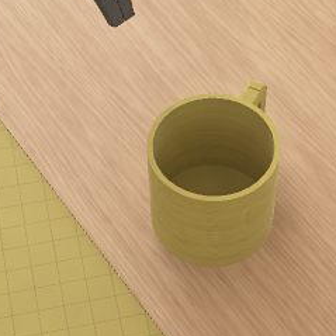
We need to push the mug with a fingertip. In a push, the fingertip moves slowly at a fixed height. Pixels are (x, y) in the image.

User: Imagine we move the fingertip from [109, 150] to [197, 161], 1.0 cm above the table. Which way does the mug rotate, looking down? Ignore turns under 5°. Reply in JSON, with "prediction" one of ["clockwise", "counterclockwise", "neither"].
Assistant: {"prediction": "clockwise"}
